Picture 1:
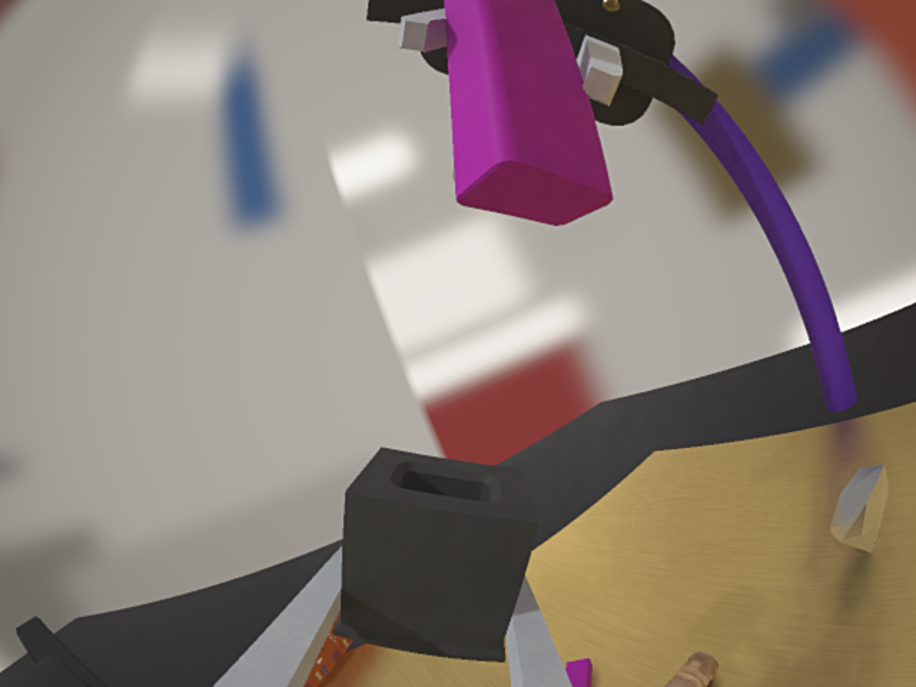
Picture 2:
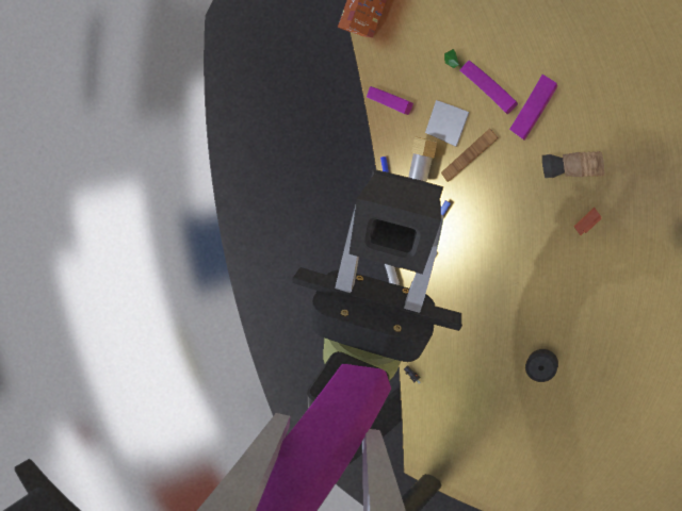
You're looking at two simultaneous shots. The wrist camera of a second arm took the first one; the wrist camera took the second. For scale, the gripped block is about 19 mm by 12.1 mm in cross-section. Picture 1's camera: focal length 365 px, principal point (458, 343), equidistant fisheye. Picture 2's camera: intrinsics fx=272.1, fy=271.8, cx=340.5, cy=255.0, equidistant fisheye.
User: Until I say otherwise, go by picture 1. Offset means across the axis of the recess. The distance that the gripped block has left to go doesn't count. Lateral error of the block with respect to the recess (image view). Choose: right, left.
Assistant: Right

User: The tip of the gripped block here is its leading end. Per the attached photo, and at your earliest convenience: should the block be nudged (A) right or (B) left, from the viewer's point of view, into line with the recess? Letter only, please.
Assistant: B

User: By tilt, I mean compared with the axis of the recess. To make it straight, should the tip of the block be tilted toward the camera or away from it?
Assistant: The tip should be tilted 4.1° away from the camera.

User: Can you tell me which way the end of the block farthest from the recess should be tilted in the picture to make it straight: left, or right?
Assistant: Right

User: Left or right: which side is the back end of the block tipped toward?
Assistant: Left

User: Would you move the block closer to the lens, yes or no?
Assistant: No

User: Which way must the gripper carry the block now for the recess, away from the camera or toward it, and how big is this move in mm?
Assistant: Away from the camera, 30 mm.
